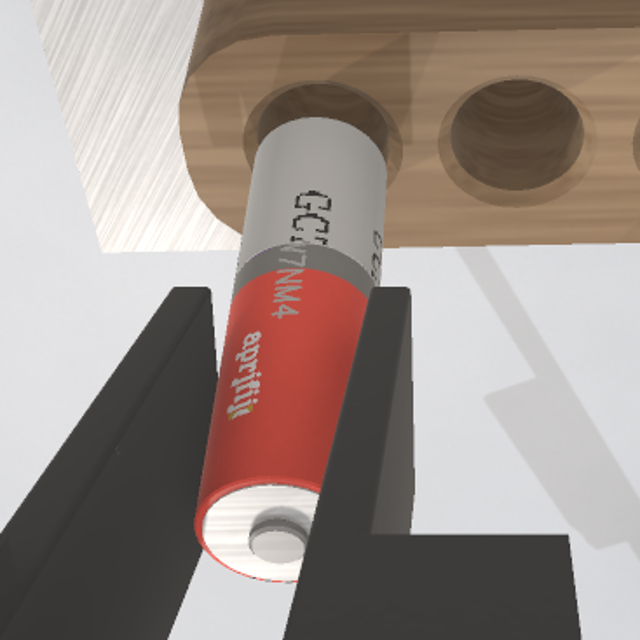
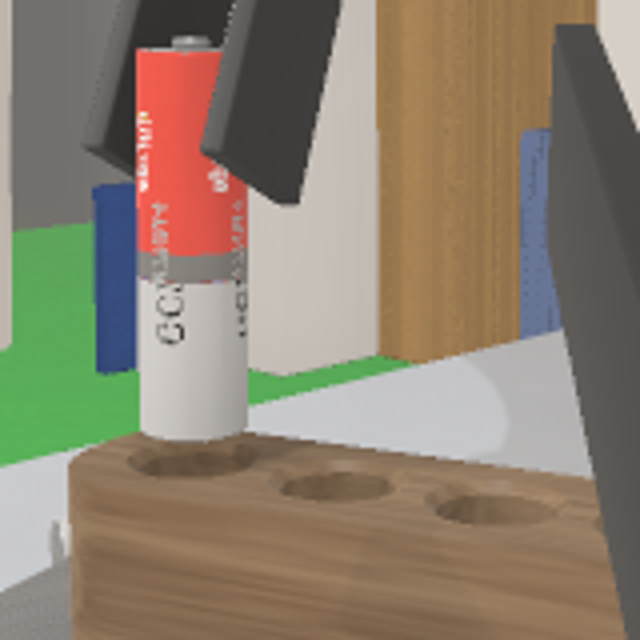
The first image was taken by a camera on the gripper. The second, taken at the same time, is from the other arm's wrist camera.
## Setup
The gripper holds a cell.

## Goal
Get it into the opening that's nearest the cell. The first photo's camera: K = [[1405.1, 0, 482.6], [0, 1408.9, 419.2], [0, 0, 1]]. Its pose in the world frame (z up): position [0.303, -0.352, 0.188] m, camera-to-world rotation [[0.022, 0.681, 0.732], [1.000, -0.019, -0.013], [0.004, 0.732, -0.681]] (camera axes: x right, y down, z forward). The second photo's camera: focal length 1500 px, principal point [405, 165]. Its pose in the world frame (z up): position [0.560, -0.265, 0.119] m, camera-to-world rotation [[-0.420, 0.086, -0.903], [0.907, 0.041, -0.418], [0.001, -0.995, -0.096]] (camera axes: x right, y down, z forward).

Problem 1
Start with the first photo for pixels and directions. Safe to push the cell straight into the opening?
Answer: Yes. It's lined up and straight, so guide it straight in.

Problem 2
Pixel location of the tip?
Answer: [321, 170]

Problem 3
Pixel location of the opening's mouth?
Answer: [323, 148]

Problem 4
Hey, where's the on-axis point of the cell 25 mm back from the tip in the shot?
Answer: [302, 329]

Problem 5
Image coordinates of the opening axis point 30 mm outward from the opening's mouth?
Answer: [300, 337]

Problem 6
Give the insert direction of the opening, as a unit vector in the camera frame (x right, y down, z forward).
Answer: [0.00, -0.73, 0.68]

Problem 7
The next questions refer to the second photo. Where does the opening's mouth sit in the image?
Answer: [194, 458]

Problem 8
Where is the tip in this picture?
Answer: [194, 428]

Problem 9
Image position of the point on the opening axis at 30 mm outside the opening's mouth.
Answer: [191, 234]

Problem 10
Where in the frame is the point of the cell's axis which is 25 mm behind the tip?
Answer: [192, 240]

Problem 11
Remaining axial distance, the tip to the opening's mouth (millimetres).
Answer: 4.1 mm

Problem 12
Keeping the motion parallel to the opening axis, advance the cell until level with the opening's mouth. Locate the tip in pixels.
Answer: [194, 458]

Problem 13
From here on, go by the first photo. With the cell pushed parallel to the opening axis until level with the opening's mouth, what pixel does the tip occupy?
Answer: [323, 147]
